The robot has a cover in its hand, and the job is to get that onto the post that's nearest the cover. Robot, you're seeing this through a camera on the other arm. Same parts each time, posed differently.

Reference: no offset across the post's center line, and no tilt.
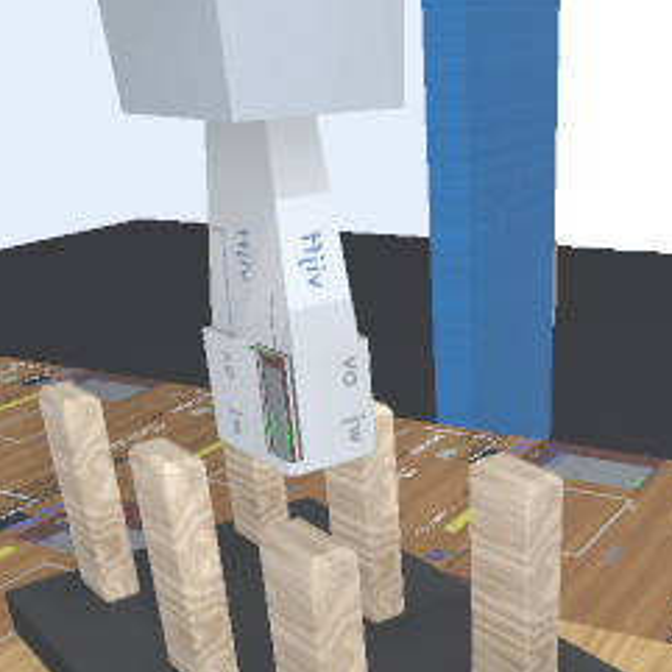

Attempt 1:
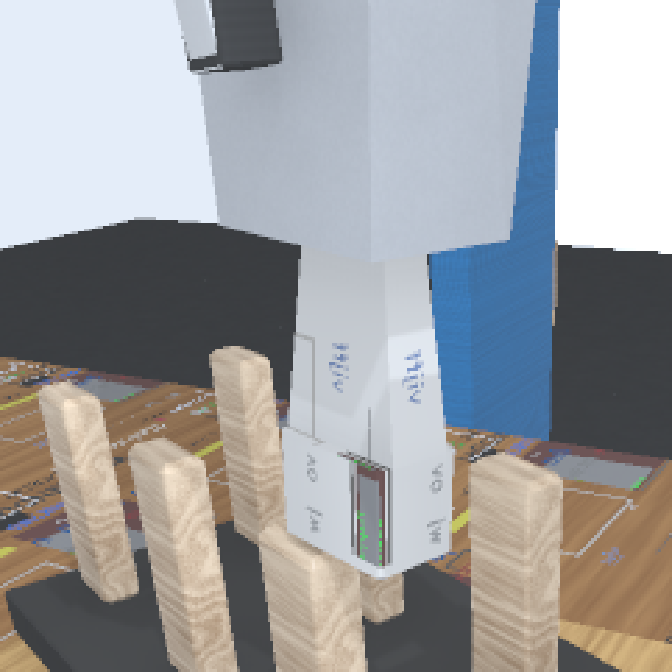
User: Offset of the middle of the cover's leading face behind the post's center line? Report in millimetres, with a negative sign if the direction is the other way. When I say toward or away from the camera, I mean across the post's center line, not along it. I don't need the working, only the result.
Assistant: -7.0
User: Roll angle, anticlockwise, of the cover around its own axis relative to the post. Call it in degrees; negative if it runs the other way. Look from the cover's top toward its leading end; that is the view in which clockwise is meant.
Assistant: 6
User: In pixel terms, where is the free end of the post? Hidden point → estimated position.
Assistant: x=305, y=536
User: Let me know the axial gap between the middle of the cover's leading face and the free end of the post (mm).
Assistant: 1.1 mm

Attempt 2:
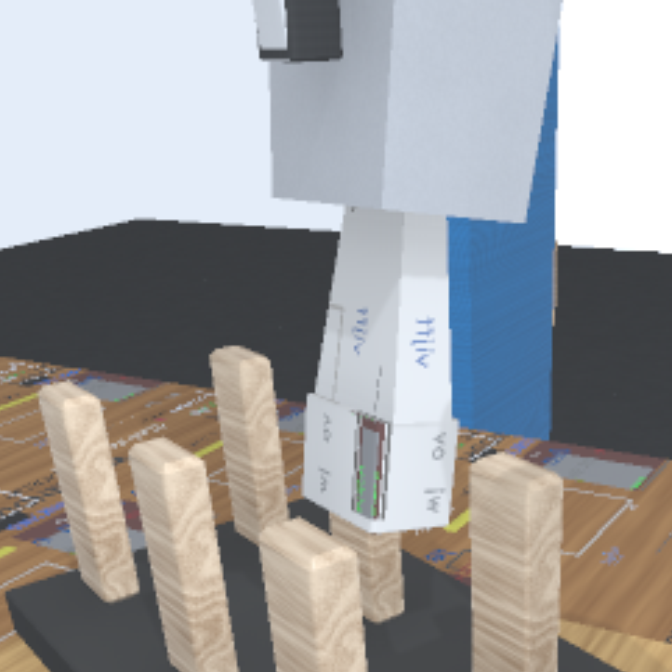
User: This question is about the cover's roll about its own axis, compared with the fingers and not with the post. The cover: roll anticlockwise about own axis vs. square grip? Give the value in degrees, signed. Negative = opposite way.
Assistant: -1
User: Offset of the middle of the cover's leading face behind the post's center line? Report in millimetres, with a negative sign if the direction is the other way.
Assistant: 4.7
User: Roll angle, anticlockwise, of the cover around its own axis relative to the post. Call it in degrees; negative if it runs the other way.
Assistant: -3
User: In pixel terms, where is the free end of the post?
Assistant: x=305, y=536
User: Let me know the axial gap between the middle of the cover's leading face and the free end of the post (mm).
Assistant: 2.4 mm

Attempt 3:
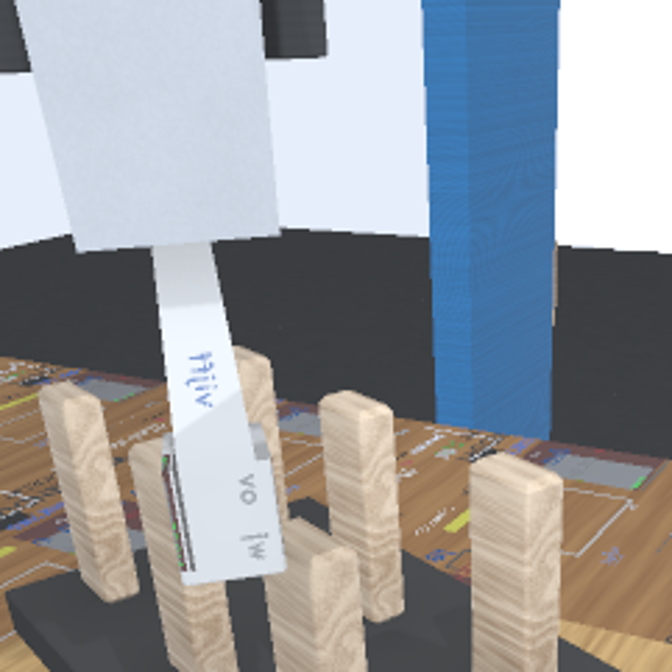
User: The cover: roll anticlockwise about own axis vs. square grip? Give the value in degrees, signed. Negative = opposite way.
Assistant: -24
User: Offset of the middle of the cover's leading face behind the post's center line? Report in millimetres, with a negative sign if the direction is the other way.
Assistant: -7.2
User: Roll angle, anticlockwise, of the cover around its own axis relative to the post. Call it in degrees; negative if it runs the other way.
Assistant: -25
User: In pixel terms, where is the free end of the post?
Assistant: x=305, y=536
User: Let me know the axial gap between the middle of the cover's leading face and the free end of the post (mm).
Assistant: 1.6 mm

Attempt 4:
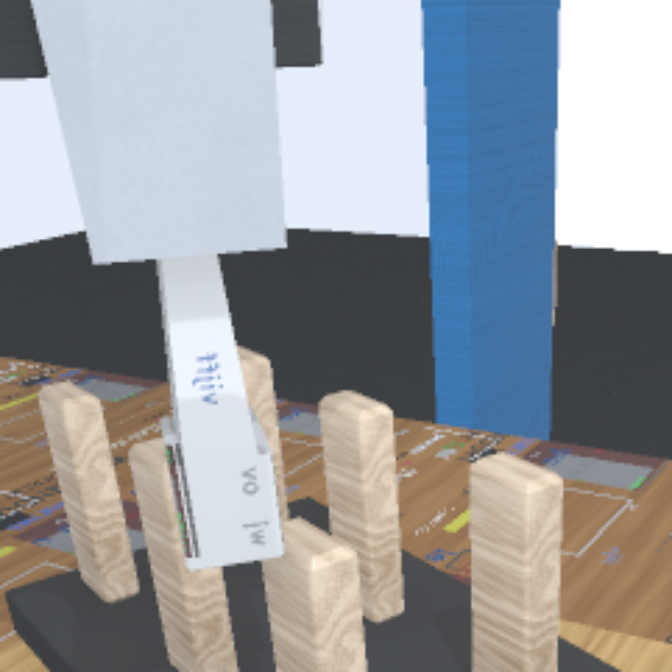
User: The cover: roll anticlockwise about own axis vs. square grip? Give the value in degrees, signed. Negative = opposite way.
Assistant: 0
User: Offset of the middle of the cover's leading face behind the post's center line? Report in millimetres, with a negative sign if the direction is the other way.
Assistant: 4.9
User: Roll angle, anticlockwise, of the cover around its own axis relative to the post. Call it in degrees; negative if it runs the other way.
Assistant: -21
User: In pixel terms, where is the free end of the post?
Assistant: x=305, y=536
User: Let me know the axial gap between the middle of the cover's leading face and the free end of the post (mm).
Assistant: 0.1 mm

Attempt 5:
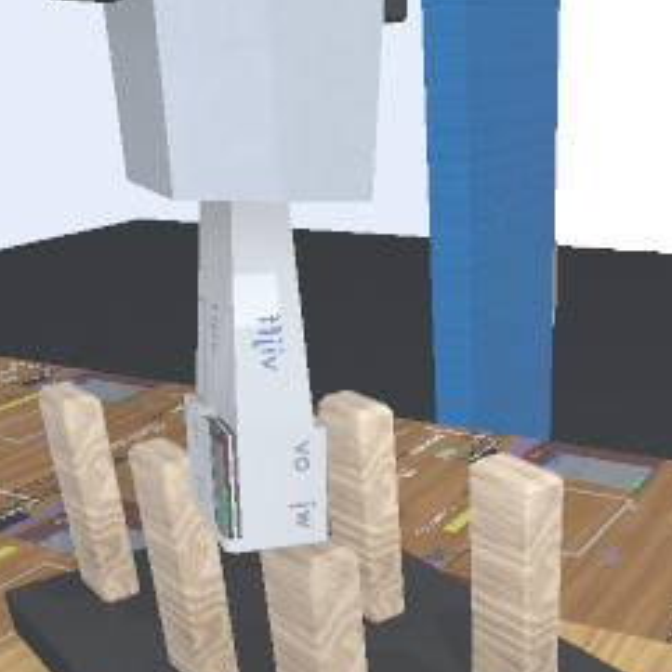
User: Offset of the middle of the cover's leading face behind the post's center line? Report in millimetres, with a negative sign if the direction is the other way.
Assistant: -9.1
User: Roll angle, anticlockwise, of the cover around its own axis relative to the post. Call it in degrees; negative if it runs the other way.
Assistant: -13
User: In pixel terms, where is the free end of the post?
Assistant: x=305, y=536
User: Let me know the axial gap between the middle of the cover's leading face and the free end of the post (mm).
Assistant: 8.6 mm

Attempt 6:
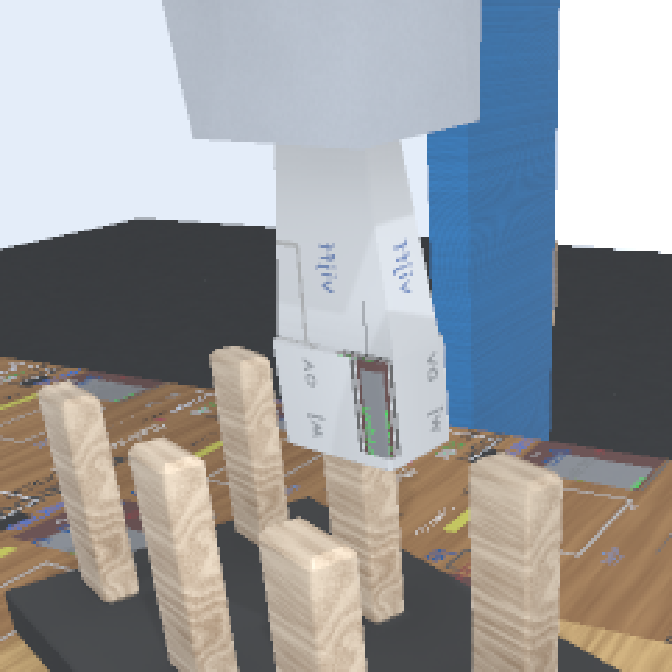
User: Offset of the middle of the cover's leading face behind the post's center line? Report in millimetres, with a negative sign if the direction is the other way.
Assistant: 9.8
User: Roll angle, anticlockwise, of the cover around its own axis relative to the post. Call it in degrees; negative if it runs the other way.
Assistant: 14
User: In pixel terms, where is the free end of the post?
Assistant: x=305, y=536
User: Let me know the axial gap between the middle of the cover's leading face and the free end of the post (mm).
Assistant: 15.7 mm

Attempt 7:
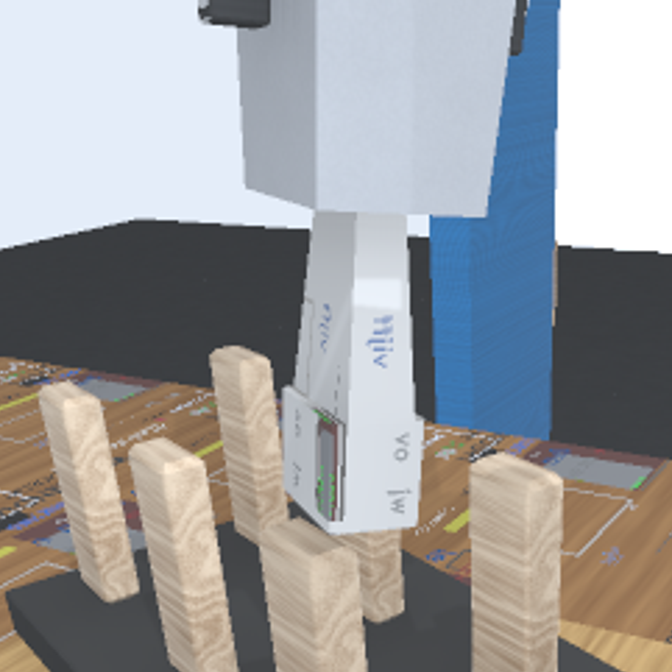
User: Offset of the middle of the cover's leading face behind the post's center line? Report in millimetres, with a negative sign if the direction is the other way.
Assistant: 3.2
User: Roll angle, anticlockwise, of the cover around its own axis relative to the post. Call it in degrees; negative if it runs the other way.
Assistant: -12
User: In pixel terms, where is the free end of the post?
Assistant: x=305, y=536
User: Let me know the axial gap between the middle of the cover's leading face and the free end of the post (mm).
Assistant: 4.3 mm
